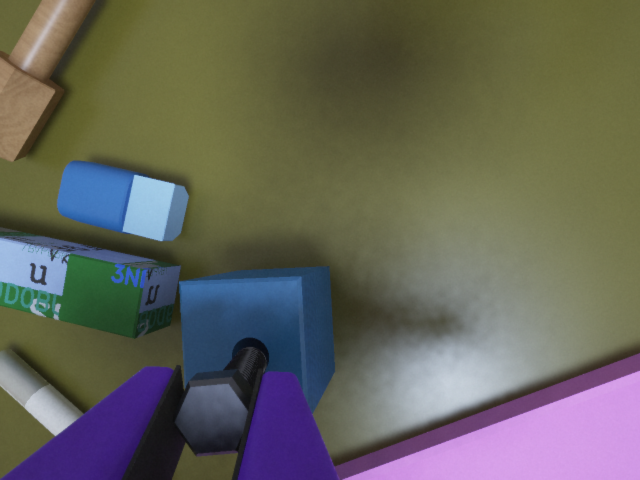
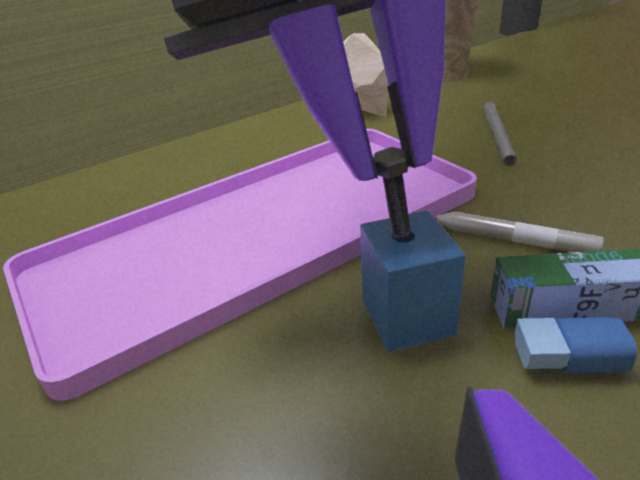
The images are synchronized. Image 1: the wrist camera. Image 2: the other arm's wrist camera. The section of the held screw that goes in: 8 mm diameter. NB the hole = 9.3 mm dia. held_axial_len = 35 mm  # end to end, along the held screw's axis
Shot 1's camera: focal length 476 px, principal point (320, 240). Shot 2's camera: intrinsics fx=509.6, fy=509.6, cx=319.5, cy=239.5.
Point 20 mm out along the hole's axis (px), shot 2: (404, 192)
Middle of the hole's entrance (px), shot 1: (250, 356)
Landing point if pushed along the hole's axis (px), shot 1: (252, 361)
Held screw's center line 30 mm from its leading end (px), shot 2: (391, 166)
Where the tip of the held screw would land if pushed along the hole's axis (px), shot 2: (401, 234)

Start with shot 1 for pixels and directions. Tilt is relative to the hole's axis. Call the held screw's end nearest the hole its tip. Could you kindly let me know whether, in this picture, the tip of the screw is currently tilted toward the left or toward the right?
The tip is tilted toward the left.

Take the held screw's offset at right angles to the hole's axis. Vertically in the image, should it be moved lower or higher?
Higher
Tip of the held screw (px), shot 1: (250, 363)
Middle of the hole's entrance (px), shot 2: (403, 236)
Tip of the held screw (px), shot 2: (401, 231)
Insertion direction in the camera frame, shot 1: [0.18, 0.00, 0.98]
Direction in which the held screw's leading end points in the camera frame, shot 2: [0.21, 0.78, 0.58]
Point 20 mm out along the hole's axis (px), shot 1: (218, 381)
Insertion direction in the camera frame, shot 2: [0.07, 0.82, 0.57]
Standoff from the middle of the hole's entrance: 2 mm

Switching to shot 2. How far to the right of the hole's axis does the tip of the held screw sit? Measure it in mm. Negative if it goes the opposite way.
-1
